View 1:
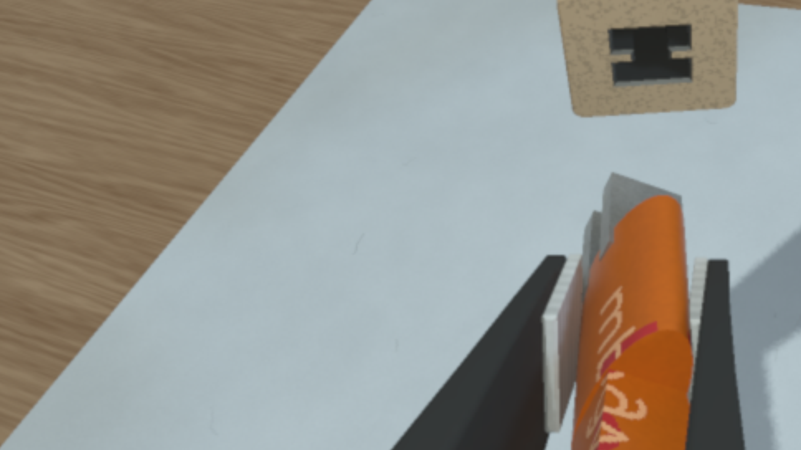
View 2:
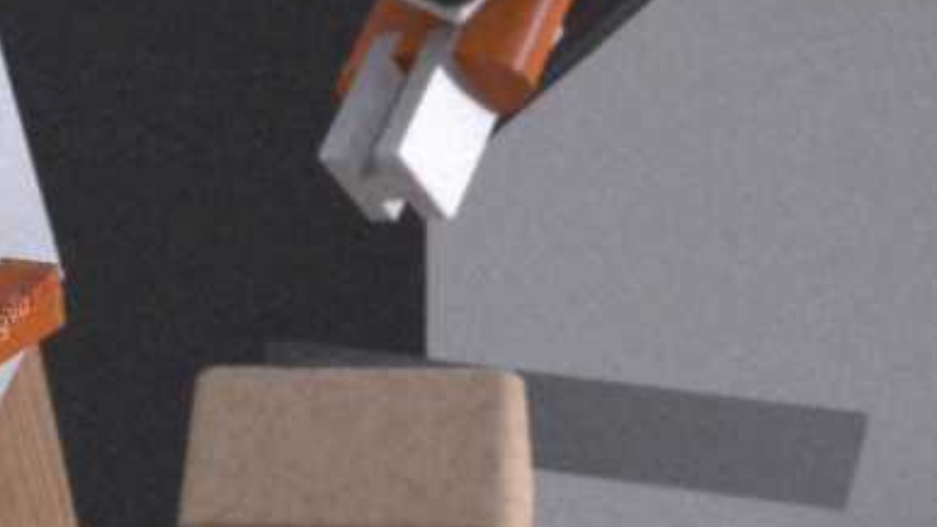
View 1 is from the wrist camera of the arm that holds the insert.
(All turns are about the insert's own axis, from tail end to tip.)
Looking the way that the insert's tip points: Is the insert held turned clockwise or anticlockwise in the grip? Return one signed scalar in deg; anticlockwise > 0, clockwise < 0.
-24
